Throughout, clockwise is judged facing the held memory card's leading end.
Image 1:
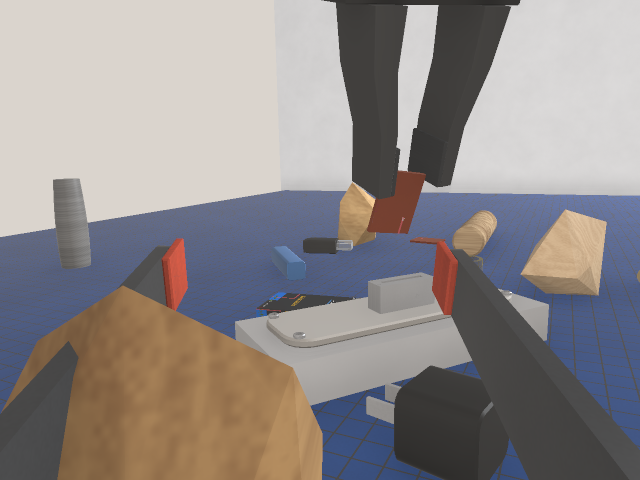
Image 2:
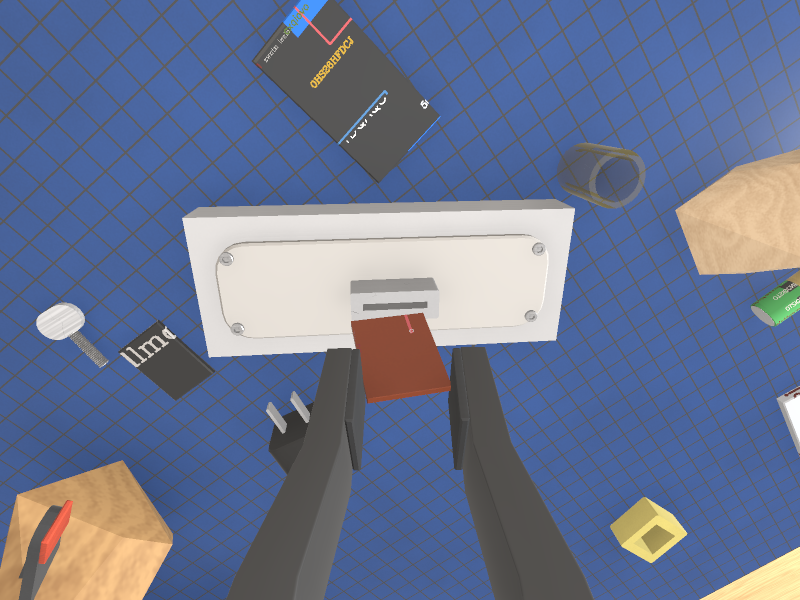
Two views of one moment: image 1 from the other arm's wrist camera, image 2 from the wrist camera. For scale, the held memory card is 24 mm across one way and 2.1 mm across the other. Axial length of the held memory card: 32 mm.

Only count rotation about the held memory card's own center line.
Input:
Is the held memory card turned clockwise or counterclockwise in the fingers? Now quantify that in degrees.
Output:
Counterclockwise, 3.3°
